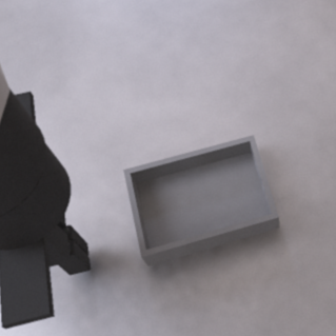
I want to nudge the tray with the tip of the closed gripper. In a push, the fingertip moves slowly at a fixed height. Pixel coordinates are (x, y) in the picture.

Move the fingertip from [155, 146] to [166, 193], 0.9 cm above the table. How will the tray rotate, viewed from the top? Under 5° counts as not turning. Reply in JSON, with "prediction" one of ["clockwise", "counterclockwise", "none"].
{"prediction": "counterclockwise"}
